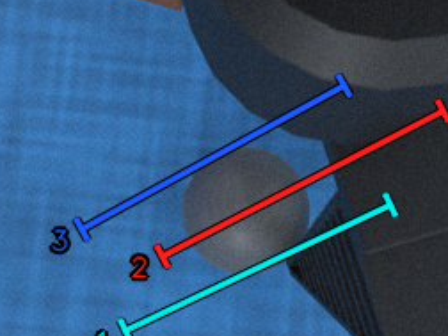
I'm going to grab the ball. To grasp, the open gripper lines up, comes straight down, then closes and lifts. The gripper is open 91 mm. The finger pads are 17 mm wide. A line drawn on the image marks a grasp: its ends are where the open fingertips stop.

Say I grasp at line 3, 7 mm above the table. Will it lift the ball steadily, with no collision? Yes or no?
No
